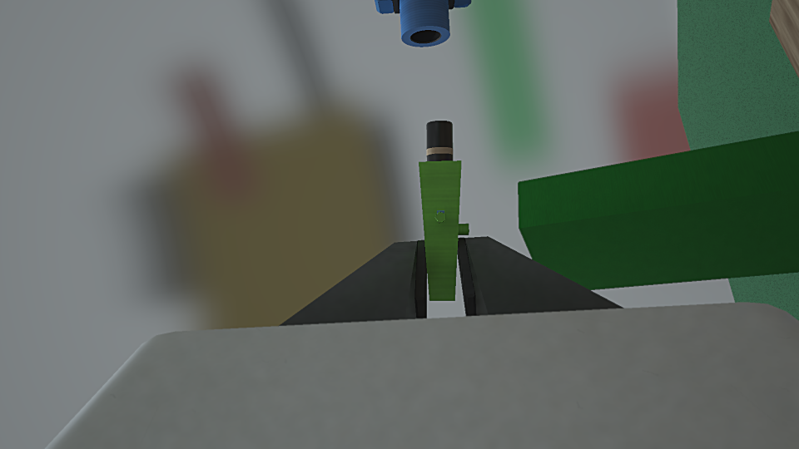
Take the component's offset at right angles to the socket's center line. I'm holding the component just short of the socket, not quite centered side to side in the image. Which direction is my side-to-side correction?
Leftward.

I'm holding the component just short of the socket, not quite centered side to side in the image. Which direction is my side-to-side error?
Rightward.

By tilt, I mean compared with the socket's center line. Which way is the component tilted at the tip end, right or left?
Right

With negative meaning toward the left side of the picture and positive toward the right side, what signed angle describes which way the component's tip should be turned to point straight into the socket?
-2°

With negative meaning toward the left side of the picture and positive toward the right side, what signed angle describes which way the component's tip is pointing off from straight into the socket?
+2°
